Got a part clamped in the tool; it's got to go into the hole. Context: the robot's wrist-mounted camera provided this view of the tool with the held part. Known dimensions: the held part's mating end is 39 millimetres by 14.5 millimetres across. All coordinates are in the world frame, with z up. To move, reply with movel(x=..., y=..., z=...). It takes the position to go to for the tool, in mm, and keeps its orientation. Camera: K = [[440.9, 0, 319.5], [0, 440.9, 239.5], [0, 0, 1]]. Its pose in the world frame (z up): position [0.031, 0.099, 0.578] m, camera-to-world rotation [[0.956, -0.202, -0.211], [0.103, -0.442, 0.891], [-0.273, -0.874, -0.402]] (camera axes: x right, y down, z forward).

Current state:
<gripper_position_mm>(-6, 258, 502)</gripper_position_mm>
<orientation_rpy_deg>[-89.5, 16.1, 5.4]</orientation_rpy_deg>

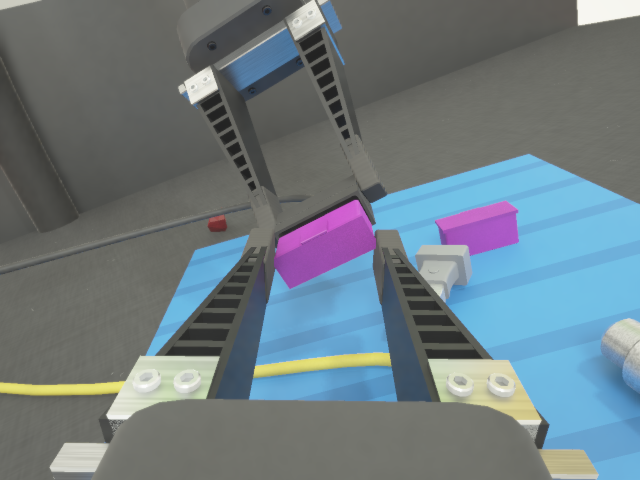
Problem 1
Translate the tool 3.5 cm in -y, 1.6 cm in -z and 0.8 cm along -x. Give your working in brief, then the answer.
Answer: Now at (-6, 258, 502)
Move by (-8, -35, -16)
x: -6 - 8 = -14
y: 258 - 35 = 223
z: 502 - 16 = 486
Answer: movel(x=-14, y=223, z=486)
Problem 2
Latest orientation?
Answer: [-89.5, 16.1, 5.4]
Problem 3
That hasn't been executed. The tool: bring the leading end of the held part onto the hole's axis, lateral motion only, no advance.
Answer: movel(x=-6, y=258, z=502)
